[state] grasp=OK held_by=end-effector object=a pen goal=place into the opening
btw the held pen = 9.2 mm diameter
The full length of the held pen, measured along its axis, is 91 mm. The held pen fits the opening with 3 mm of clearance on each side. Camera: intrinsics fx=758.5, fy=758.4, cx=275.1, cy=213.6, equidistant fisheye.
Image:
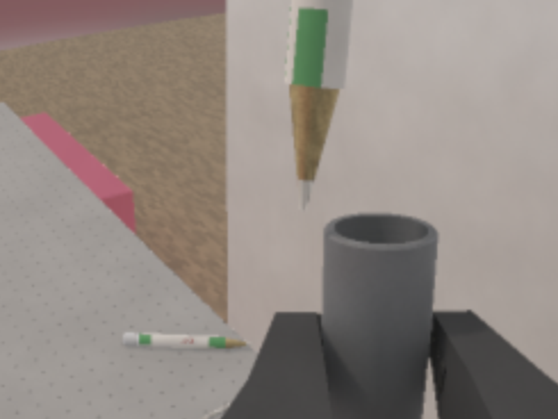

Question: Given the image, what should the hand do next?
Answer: Swing the pen's back end 5 deg to the left and 3 deg toward the viewer, pivoting on its leading end. Move the pen 12.4 mm to the right and 3.2 mm away from the viewer. Then push it straight in.
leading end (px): (302, 209)
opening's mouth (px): (381, 228)
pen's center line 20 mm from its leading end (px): (315, 80)
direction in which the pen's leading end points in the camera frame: [-0.08, 0.97, 0.24]
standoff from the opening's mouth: 3.7 mm
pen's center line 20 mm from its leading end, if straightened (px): (303, 80)
